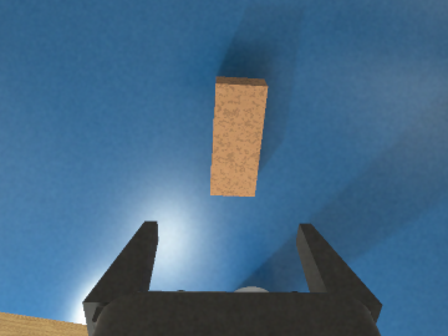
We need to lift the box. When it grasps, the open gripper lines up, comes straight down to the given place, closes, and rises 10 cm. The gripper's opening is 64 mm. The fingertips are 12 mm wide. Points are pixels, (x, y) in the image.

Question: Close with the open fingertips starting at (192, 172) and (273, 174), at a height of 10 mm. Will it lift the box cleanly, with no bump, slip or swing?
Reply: Yes
